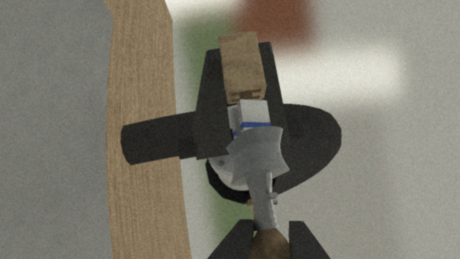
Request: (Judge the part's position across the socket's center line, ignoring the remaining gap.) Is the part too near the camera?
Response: Yes
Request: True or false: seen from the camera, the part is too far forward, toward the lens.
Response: True
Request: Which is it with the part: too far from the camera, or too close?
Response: Too close to the camera, 2 mm.
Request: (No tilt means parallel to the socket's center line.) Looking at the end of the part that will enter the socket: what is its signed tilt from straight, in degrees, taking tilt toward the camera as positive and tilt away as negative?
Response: -5°
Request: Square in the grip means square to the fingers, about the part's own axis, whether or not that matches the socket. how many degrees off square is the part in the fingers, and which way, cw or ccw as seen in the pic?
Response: 26° cw
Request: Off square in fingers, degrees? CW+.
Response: +26°
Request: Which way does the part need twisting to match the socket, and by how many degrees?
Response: Counterclockwise, 21°
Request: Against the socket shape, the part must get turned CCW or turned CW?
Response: CCW
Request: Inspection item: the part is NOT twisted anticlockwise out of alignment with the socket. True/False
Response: True
